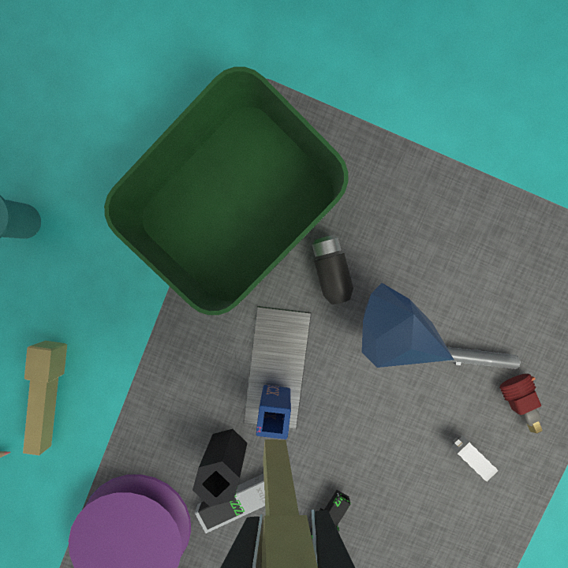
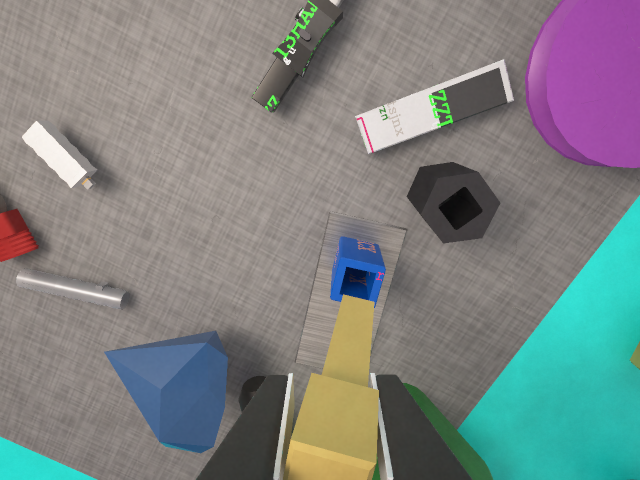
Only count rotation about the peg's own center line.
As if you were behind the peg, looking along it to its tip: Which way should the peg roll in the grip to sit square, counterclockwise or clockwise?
counterclockwise
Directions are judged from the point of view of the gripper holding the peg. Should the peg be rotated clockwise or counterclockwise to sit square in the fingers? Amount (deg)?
counterclockwise, 11.8°
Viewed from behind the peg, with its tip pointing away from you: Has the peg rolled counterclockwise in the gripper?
no
